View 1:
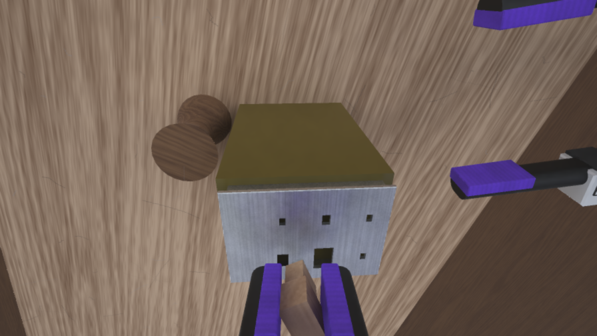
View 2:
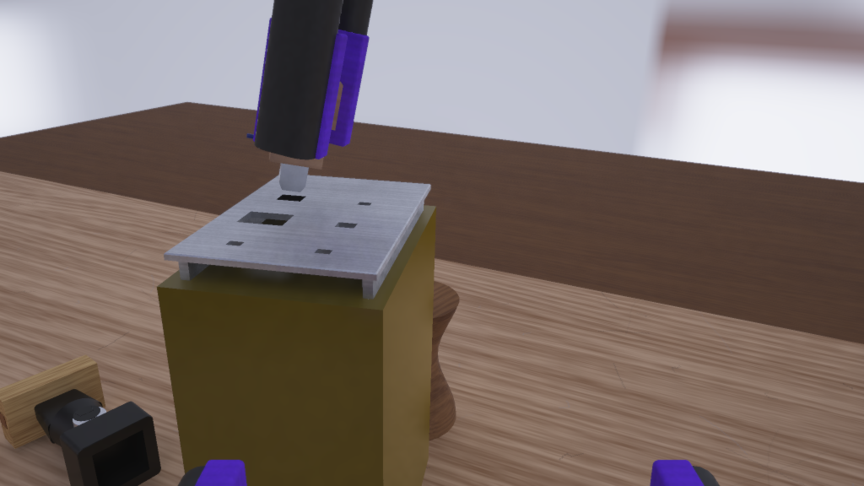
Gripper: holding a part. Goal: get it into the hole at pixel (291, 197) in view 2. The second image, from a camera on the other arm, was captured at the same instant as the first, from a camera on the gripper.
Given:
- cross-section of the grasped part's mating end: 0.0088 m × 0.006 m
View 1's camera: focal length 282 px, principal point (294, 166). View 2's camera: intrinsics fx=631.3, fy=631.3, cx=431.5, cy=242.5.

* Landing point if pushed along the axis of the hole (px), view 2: (291, 206)

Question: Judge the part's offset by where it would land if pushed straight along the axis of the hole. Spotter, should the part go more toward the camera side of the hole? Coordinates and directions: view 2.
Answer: No
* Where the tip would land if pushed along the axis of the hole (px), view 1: (299, 254)
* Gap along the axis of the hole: 6.2 mm

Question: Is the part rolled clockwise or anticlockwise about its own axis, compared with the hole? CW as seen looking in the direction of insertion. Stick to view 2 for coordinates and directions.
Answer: Anticlockwise
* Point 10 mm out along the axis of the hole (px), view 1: (283, 275)
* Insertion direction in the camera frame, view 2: [-0.03, 0.93, 0.37]
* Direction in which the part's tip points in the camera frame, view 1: [0.00, -0.31, 0.95]
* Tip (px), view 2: (290, 189)
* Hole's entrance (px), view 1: (282, 260)
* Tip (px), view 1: (300, 263)

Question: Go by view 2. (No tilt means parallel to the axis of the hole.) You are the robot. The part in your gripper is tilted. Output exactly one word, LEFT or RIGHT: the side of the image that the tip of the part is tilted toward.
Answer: LEFT
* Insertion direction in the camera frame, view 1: [-0.07, -0.48, 0.87]
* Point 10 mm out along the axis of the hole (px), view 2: (289, 171)

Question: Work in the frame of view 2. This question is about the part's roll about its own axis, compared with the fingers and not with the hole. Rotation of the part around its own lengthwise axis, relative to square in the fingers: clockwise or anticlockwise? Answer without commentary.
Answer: Anticlockwise

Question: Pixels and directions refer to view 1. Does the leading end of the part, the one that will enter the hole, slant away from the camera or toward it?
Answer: away

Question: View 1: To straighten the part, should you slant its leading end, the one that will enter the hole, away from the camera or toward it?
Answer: toward
